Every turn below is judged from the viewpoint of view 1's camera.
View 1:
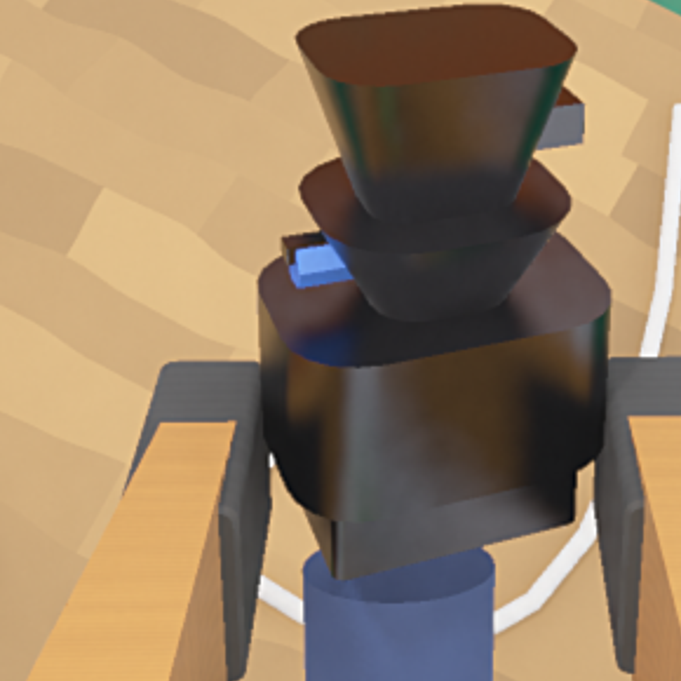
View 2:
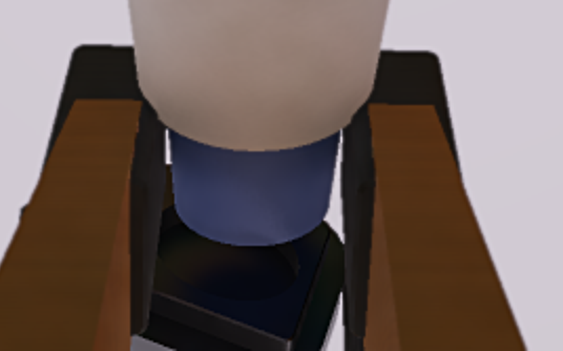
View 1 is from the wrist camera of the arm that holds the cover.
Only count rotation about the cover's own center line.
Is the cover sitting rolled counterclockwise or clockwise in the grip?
counterclockwise
